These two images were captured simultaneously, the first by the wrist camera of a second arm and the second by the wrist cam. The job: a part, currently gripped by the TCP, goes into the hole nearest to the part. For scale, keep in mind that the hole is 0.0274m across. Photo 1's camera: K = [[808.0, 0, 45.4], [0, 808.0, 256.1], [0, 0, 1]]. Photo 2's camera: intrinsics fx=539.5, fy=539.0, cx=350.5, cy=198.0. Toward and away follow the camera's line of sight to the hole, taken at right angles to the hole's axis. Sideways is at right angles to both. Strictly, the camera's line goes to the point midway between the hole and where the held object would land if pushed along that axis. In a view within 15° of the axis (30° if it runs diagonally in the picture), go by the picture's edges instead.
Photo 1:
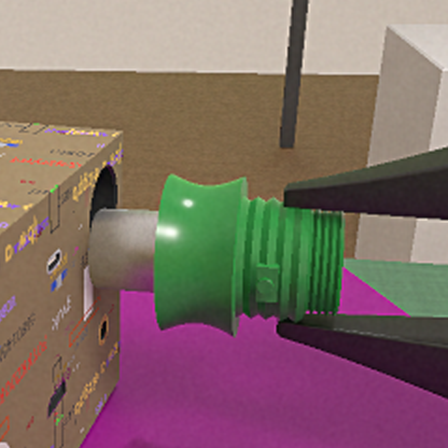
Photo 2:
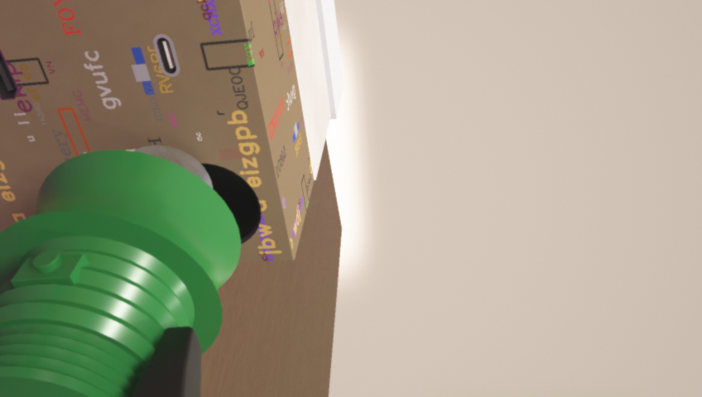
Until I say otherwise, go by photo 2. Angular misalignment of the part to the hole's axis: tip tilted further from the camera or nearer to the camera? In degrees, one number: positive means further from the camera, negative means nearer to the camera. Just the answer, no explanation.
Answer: -2

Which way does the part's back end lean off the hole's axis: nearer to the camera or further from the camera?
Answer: Further
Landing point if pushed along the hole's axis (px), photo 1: (94, 248)
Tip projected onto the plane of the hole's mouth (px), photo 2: (169, 180)
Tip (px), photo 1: (97, 248)
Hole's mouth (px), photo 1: (104, 209)
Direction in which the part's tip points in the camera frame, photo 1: [-0.95, -0.06, 0.30]
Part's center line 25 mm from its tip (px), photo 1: (176, 253)
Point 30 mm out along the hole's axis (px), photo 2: (175, 276)
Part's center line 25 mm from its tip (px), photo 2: (137, 241)
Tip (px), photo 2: (167, 182)

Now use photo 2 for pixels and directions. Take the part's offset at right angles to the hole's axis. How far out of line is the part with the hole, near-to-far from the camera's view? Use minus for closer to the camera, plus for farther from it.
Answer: -1.4 mm

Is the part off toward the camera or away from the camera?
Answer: toward the camera
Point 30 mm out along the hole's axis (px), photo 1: (195, 220)

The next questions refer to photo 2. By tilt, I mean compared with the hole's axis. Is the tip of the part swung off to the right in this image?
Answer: No.

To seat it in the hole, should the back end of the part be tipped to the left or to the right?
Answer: left
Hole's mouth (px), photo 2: (210, 208)

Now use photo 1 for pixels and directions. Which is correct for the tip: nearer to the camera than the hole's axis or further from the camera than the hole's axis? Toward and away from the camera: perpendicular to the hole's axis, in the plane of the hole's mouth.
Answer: Nearer
